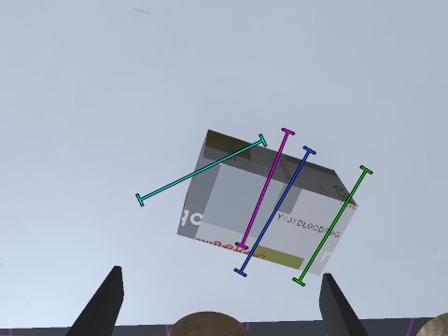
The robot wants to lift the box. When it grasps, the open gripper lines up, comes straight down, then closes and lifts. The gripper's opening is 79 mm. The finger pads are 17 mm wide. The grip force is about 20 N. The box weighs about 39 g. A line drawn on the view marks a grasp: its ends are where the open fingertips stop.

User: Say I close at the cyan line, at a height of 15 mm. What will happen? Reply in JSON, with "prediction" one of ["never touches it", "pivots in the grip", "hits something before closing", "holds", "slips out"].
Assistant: {"prediction": "slips out"}
